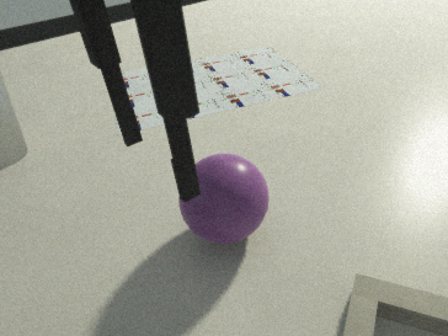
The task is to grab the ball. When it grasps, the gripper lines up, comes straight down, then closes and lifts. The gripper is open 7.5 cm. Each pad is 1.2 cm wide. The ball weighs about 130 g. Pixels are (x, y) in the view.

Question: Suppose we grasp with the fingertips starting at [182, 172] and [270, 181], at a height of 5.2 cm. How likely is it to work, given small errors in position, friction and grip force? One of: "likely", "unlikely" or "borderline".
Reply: borderline
